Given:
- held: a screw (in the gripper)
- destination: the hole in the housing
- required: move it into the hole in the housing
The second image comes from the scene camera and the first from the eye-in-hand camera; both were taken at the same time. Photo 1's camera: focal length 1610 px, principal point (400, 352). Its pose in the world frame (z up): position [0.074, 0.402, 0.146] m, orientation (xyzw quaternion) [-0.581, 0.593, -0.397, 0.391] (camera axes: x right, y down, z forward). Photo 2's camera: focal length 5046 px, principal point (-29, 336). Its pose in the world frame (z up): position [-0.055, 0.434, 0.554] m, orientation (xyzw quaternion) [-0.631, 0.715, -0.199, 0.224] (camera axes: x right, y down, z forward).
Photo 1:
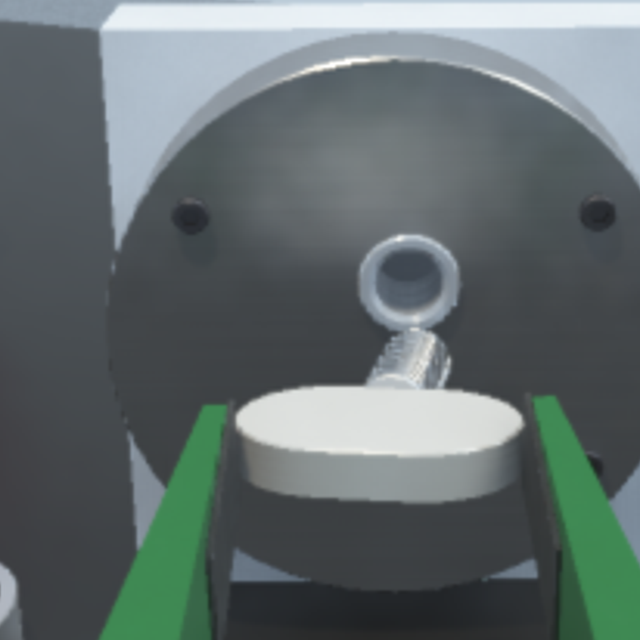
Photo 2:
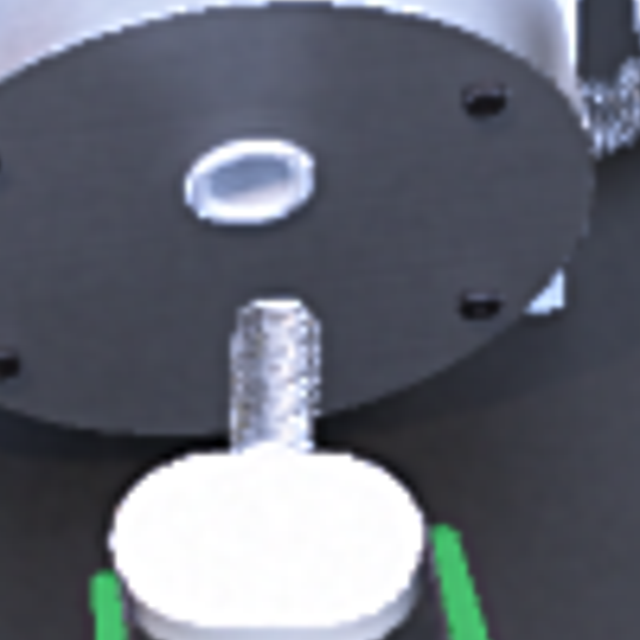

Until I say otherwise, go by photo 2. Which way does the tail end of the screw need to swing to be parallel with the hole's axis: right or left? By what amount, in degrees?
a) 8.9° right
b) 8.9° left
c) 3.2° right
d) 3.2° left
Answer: a
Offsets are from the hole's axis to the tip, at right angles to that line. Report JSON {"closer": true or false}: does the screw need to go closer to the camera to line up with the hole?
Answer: {"closer": true}
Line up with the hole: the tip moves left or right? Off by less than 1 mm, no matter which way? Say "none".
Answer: none
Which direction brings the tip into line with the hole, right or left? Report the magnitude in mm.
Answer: left, 0.3 mm
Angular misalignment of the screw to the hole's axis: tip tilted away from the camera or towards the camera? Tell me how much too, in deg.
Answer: away, 6.7°
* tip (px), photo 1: (416, 360)
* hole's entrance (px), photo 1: (409, 285)
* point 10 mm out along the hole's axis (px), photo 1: (410, 309)
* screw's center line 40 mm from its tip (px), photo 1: (371, 454)
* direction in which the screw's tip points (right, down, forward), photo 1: [0.14, -0.28, 0.95]
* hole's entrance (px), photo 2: (251, 188)
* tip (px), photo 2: (276, 324)
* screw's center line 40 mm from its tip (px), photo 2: (266, 589)
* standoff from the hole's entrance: 16.4 mm
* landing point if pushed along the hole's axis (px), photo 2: (257, 214)
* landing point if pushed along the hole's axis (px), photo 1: (413, 319)
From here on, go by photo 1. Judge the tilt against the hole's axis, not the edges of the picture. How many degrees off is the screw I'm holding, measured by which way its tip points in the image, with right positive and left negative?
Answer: 8.9°
